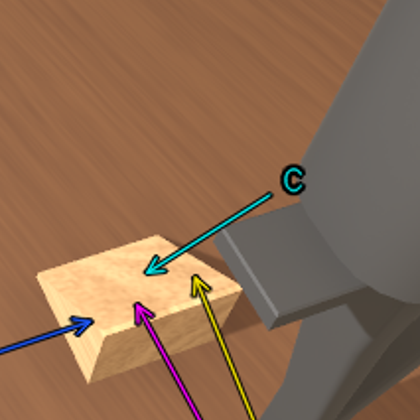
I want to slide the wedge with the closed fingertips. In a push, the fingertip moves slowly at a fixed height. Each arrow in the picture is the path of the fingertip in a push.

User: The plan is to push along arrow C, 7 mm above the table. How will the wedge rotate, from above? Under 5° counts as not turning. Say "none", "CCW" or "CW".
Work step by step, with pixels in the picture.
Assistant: The push goes from [269, 195] to [147, 272].
In the picture, it goes mostly left.
The center of mass is at [138, 305]. Projected to the push's height, it's at [135, 312].
The push's line passes above the center of mass.
Pushing left, above the center of mass, turns it counterclockwise.
Answer: CCW
